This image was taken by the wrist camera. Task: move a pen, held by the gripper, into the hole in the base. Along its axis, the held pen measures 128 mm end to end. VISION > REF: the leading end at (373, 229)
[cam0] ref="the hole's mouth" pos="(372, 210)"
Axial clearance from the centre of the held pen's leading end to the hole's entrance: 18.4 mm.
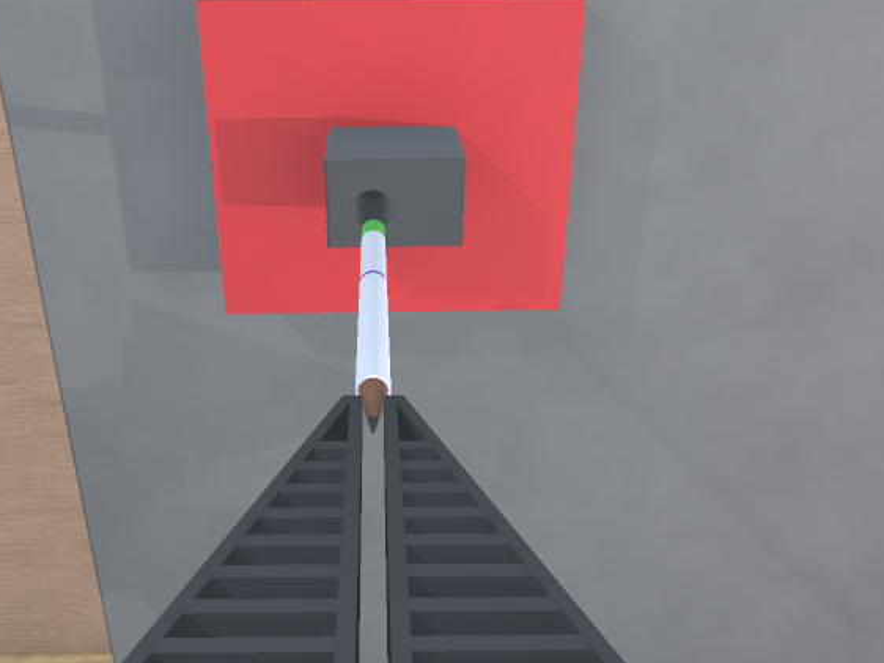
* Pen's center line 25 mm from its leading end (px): (373, 254)
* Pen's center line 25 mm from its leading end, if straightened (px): (373, 259)
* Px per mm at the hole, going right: 3.1
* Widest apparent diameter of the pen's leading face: 16 px
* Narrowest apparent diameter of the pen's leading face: 16 px
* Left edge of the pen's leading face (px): (365, 229)
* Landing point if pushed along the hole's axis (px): (373, 210)
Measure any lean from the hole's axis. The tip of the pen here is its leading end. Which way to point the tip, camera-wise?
Toward the camera.
